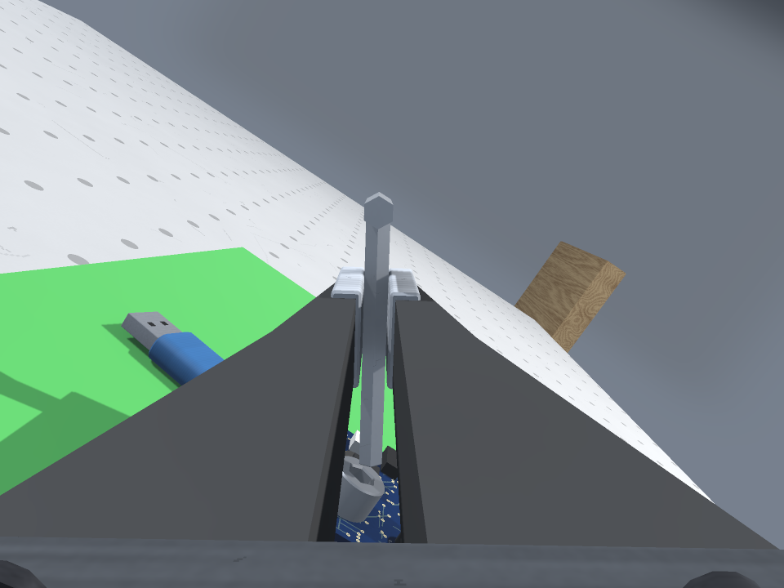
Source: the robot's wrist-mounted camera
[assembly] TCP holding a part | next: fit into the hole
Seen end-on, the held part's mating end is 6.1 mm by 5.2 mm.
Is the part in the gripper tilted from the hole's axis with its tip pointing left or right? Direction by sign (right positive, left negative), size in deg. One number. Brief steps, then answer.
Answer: Tip at (370, 462)
50 mm back along its center line: (377, 249)
If it were straight, that would be at (493, 286)
The difference has a component of 114.5 px left
At about 4.53 px/mm, that's 114.5 / 4.53 = 25.3 mm
Its upper end leans asin(25.3 / 50) = 30° that way, so its tip points right
=> 30

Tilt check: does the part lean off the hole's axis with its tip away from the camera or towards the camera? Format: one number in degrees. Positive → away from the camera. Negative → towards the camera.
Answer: 8
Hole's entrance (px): (362, 474)
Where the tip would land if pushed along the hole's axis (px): (362, 473)
